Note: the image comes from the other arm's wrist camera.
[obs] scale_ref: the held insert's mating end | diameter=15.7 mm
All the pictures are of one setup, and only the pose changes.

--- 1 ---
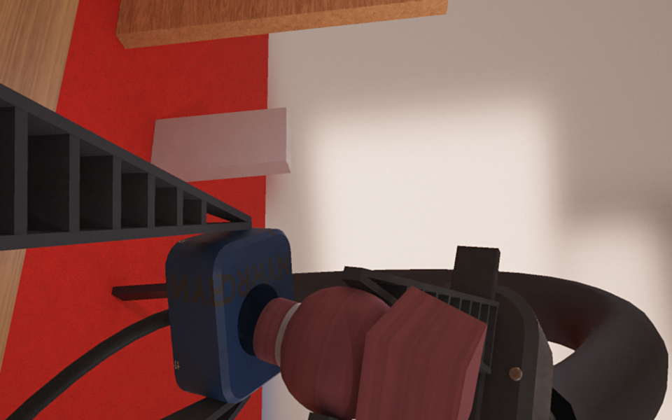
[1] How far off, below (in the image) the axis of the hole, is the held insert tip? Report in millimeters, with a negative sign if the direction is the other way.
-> 1.6
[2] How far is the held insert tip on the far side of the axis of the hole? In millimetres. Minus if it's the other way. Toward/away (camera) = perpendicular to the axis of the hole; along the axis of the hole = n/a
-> 0.9
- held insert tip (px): (269, 327)
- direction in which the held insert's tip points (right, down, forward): [-0.90, -0.19, 0.39]

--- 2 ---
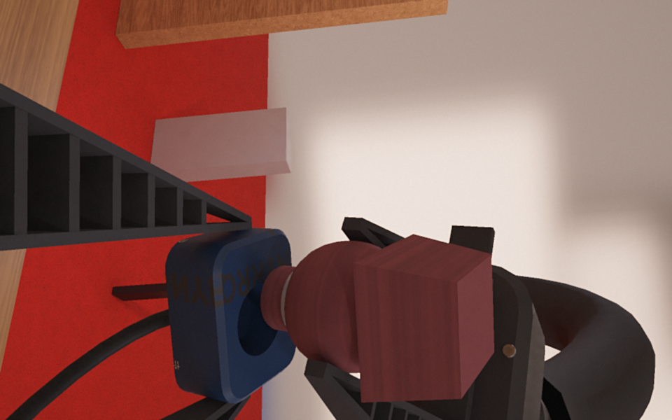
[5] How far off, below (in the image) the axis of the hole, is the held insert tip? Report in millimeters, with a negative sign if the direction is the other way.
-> -6.0
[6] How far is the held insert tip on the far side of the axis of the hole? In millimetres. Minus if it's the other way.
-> 0.4
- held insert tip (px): (279, 297)
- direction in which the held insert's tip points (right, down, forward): [-0.86, -0.01, 0.51]

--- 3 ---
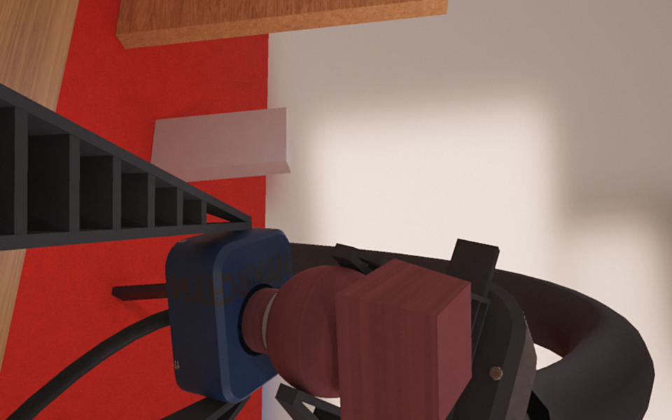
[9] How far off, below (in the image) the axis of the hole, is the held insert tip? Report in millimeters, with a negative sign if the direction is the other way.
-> 0.0
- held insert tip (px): (260, 319)
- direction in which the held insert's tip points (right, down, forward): [-0.88, -0.03, 0.48]

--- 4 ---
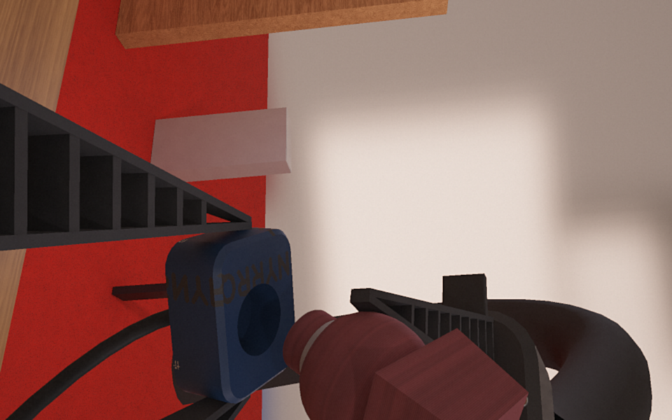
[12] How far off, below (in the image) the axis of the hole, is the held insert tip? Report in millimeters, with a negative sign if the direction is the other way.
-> 2.6
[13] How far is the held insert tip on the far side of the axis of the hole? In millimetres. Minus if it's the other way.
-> 3.8
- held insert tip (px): (305, 337)
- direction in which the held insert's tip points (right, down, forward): [-0.72, -0.34, 0.60]

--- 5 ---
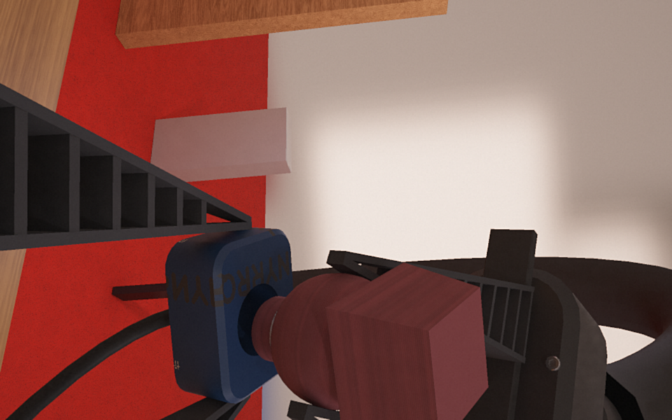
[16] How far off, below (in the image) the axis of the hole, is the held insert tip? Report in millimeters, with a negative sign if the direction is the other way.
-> 1.5
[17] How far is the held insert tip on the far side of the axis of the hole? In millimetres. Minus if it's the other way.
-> 1.1
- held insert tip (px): (273, 327)
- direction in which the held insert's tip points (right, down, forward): [-0.80, 0.00, 0.60]

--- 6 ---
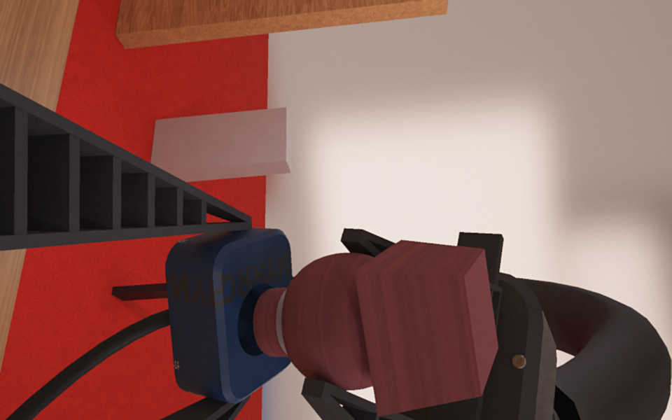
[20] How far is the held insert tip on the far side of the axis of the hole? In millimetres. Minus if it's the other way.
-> -4.3
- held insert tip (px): (271, 322)
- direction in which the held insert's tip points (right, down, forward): [-0.90, 0.11, 0.42]

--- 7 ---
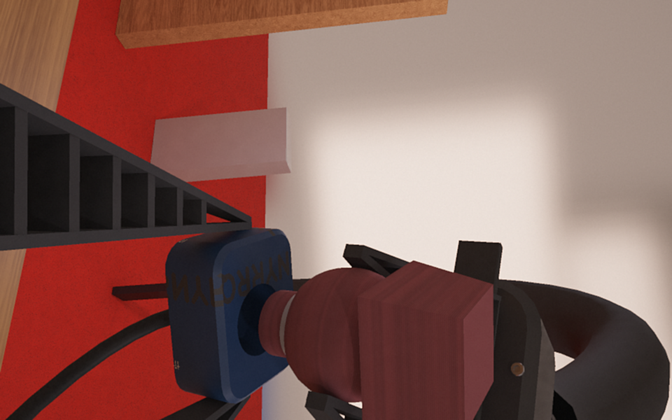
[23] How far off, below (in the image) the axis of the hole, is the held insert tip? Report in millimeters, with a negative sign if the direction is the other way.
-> 0.0
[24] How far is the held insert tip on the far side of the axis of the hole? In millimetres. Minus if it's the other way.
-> 0.0
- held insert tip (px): (277, 322)
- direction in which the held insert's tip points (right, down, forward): [-0.88, -0.03, 0.48]

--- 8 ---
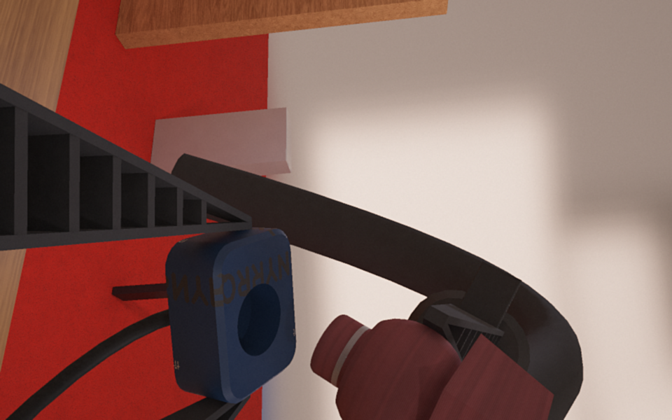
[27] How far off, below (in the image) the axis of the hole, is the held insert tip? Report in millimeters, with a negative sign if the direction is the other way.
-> 2.7
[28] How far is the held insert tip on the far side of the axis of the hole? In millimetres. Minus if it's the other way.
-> 5.8
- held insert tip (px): (328, 342)
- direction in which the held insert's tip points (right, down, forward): [-0.83, -0.41, 0.38]
